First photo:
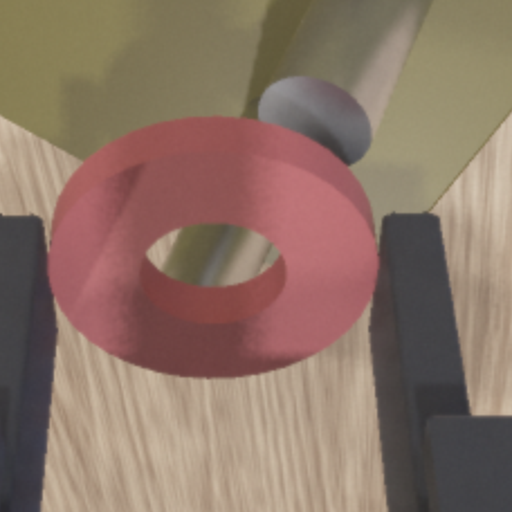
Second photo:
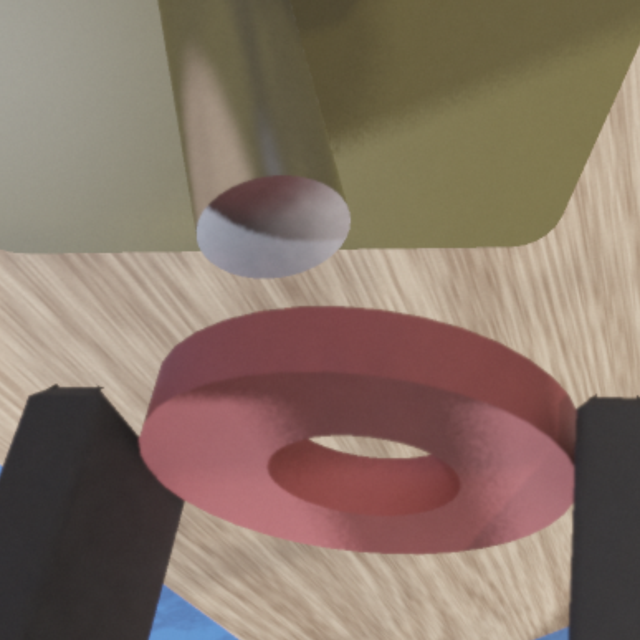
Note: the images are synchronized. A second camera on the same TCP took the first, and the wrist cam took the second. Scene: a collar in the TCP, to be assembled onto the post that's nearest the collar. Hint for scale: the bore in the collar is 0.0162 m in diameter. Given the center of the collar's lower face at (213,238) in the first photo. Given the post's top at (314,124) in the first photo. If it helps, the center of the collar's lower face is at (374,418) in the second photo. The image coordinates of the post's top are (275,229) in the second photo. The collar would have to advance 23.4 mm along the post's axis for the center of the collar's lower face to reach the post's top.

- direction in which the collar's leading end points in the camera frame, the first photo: [-0.01, -0.75, 0.66]
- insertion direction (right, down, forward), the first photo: [0.35, -0.72, 0.60]
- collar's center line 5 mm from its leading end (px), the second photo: (366,470)
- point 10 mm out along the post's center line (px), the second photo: (292,307)
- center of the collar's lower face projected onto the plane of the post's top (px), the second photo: (324,227)
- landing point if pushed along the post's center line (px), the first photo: (279,106)
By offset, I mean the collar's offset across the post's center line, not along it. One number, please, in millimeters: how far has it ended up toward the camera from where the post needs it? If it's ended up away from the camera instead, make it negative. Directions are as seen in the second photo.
-1 mm
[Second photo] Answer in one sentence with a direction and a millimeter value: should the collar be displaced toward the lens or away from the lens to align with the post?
It should be displaced 1 mm toward the lens.
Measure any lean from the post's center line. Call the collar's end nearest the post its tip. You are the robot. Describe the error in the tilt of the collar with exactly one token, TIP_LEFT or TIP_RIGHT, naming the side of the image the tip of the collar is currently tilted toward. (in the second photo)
TIP_RIGHT
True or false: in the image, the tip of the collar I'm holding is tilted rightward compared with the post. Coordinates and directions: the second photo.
True
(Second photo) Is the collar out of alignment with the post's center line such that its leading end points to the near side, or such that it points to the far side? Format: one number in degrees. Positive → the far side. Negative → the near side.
-4
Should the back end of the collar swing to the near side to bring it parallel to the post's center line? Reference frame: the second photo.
yes
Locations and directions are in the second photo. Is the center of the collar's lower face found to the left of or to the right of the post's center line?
right
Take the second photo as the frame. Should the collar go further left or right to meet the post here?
left
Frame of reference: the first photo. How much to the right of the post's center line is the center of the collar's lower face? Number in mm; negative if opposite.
-5
